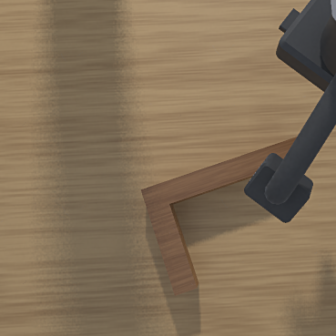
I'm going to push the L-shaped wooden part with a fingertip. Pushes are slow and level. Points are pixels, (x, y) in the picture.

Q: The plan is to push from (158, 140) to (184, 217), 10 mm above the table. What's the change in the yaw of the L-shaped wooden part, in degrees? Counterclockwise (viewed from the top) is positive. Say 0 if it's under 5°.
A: 27
